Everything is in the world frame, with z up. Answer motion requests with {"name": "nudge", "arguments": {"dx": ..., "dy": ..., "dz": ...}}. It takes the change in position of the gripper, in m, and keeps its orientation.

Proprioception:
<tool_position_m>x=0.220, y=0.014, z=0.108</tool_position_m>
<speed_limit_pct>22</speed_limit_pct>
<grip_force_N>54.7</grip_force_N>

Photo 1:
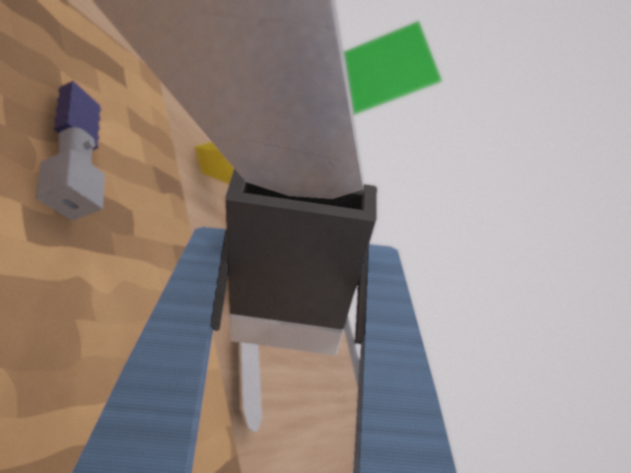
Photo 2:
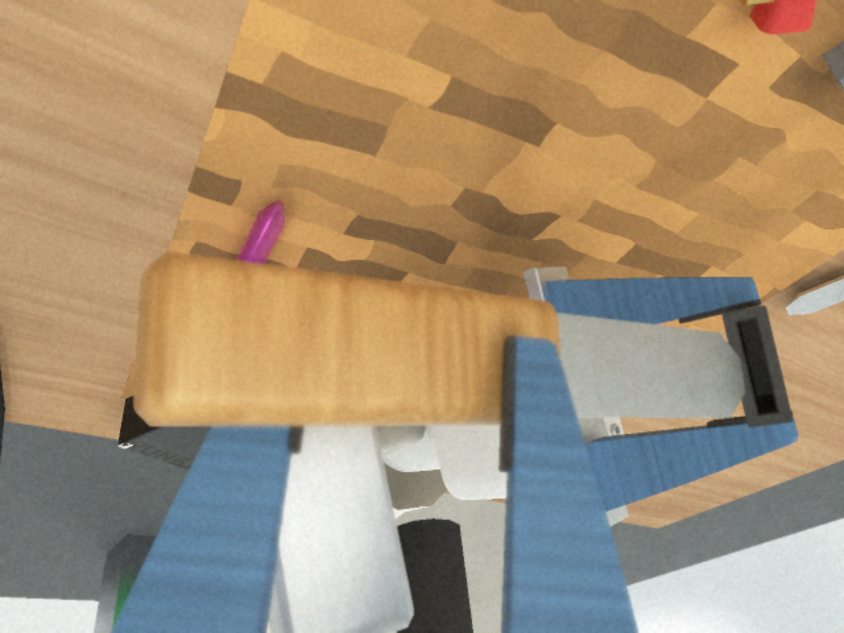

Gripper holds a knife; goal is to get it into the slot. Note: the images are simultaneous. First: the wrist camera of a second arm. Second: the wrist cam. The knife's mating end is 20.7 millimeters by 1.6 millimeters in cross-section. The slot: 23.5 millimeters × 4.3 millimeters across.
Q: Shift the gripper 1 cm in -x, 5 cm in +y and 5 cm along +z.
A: {"name": "nudge", "arguments": {"dx": -0.010, "dy": 0.050, "dz": 0.050}}
